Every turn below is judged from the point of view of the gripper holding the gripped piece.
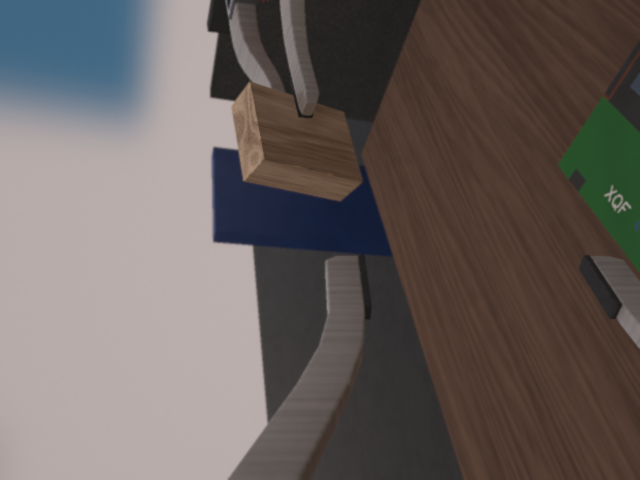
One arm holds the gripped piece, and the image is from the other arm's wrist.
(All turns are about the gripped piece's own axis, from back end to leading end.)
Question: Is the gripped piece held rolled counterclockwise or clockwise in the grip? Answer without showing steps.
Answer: Counterclockwise

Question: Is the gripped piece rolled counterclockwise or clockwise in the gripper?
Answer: Counterclockwise
